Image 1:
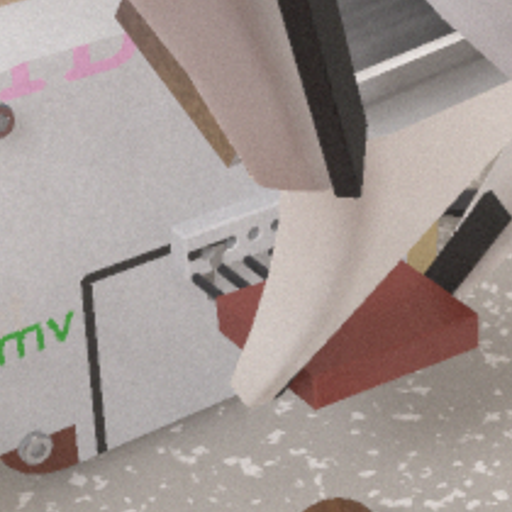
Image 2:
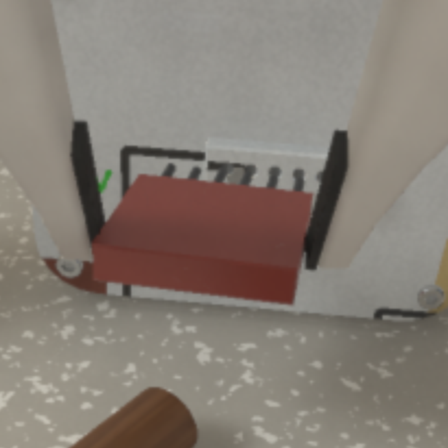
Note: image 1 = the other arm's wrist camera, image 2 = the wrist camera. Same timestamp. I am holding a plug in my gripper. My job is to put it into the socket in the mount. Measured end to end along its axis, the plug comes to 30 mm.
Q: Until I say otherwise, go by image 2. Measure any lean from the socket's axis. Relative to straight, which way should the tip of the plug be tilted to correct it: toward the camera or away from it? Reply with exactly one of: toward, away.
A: toward

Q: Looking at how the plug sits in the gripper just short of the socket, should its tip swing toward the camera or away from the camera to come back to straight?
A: Its tip should swing 4° toward the camera.

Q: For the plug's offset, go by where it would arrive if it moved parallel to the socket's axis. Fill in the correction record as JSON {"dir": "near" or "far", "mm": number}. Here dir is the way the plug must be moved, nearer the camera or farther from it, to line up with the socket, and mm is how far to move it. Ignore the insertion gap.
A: {"dir": "far", "mm": 3}

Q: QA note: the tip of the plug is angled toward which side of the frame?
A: Right

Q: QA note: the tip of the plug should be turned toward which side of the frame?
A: Left

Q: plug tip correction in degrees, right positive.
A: -6

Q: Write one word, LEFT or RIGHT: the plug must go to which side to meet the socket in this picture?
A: RIGHT

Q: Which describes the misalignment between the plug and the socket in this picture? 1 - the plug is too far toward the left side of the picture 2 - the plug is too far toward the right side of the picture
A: 1

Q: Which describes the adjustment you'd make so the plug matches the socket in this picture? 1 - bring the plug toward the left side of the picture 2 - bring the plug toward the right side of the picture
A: 2
